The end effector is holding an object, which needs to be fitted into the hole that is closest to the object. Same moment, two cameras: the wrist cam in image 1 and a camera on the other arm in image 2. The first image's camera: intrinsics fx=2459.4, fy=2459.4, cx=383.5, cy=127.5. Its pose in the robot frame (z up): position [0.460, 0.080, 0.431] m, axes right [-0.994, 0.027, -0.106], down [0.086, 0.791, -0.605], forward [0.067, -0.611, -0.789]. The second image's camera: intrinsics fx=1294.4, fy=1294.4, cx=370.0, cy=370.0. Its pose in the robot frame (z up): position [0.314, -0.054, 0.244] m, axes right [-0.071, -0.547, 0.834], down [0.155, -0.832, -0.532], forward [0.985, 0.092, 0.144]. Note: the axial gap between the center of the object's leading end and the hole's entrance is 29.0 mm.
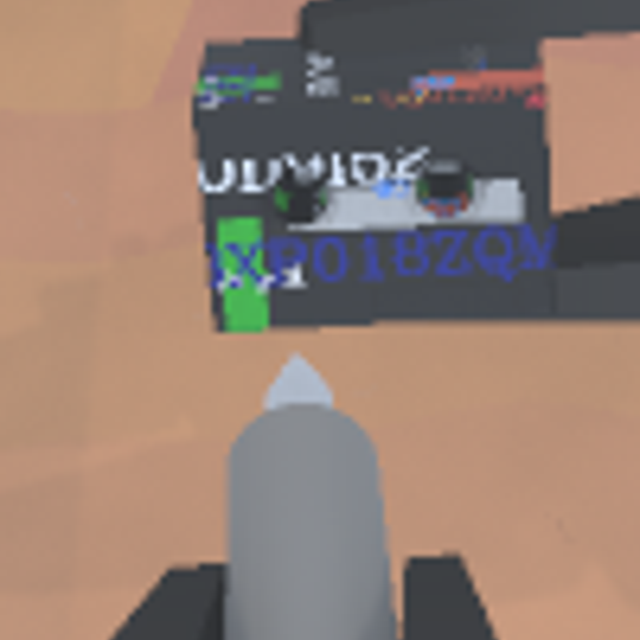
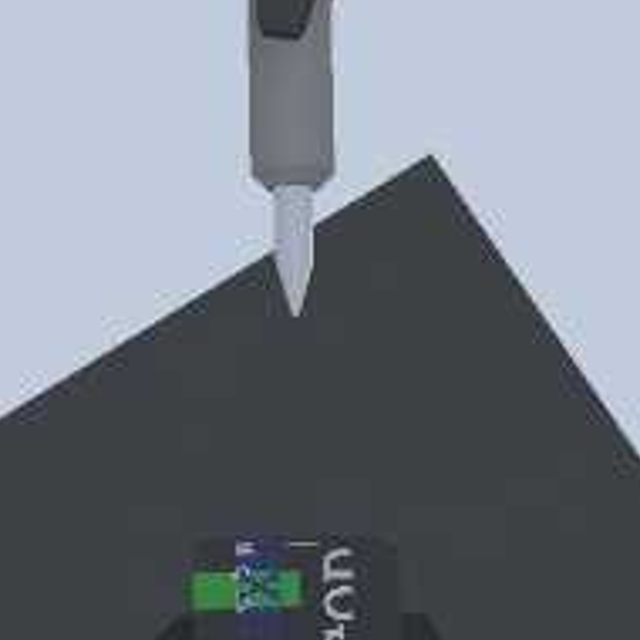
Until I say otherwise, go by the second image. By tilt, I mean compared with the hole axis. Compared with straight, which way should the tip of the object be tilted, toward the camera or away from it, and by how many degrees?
Toward the camera, 4°
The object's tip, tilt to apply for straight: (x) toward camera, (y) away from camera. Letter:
x
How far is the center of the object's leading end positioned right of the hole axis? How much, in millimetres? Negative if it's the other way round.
-1.7
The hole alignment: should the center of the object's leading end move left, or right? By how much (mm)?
Right, 1.7 mm
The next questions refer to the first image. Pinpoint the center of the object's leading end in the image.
(296, 358)
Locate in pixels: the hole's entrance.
(298, 202)
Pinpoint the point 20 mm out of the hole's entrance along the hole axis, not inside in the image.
(288, 293)
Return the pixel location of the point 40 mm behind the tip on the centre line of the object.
(310, 625)
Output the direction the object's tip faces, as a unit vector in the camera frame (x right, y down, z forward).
[-0.06, -0.35, 0.94]
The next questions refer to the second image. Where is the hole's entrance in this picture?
(312, 537)
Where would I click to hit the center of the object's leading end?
(295, 315)
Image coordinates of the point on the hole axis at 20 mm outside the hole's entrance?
(309, 384)
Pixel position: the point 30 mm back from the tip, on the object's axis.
(291, 91)
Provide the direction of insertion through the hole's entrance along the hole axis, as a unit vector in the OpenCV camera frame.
[0.02, 0.99, -0.13]
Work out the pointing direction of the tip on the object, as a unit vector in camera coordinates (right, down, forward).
[0.02, 1.00, -0.07]
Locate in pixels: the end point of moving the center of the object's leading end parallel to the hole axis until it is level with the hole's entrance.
(299, 537)
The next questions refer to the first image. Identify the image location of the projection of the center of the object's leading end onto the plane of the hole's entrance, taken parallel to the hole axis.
(310, 218)
